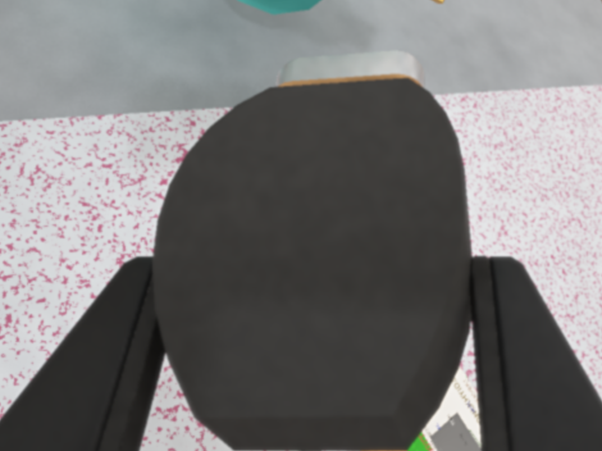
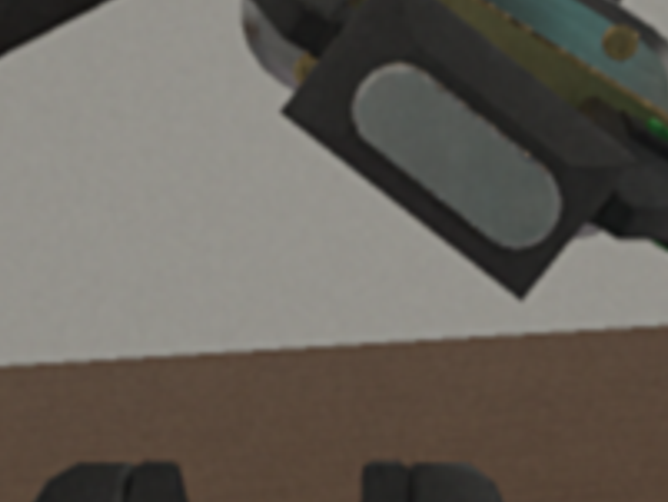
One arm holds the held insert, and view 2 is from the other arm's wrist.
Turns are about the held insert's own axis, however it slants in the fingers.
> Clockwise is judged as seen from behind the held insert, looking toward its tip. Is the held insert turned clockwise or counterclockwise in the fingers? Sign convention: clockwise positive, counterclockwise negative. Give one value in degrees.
-7

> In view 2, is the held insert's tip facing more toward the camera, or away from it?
toward

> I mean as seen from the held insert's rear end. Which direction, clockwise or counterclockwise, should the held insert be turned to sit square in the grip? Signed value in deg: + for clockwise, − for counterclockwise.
+7

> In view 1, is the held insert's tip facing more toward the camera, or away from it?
away

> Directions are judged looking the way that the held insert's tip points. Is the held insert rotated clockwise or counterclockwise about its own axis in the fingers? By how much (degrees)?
counterclockwise, 7°

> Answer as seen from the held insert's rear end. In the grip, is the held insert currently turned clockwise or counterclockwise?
counterclockwise
